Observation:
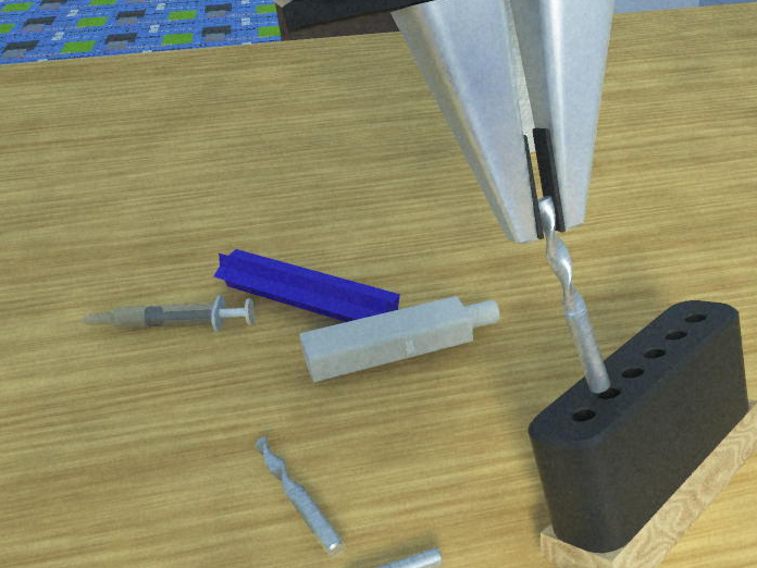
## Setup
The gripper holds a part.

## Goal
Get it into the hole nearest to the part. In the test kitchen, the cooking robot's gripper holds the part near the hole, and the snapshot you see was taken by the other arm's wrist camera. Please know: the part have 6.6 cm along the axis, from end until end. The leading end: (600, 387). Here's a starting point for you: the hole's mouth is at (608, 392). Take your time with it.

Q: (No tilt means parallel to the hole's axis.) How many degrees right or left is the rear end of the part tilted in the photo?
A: 5° left.

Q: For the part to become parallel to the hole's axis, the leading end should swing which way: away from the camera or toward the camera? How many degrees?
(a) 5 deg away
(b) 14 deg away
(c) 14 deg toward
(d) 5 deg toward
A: d

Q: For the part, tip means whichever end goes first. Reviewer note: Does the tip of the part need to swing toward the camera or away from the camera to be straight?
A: The tip needs to swing 5° toward the camera.
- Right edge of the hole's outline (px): (619, 390)
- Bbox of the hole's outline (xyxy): [597, 386, 619, 397]
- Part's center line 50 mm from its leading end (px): (556, 251)
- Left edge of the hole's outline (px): (597, 394)
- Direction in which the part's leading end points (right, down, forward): [0.33, 0.81, 0.49]
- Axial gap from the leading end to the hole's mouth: 2.1 mm
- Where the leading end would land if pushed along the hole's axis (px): (601, 393)
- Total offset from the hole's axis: 2.3 mm
